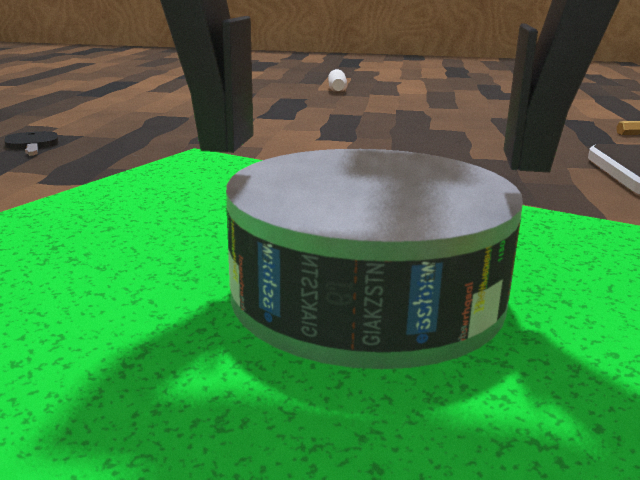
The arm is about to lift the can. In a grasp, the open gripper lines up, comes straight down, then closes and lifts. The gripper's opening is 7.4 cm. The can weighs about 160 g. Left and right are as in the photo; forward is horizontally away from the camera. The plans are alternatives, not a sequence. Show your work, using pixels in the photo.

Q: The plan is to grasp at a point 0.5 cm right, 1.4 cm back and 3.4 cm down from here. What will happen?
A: Open fingertips: (261, 271) and (523, 294)
Their height above the table: 1.2 cm
Way in: a finger hits the can at (249, 208).
Answer: A finger hits the can on the way in.

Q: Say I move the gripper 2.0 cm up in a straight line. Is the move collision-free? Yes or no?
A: Path of the gripper's tip: (371, 152) to (375, 79)
Height above the table: 4.6 cm to 6.6 cm
Nothing is in the way.
Answer: Yes

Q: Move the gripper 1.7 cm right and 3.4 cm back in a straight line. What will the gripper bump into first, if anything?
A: Path of the gripper's tip: (371, 152) to (454, 190)
Height above the table: 4.6 cm to 4.6 cm
Nothing is in the way.
Answer: Nothing

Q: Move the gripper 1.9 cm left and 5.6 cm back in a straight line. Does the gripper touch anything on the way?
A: Path of the gripper's tip: (371, 152) to (298, 222)
Height above the table: 4.6 cm to 4.6 cm
Nothing is in the way.
Answer: No.
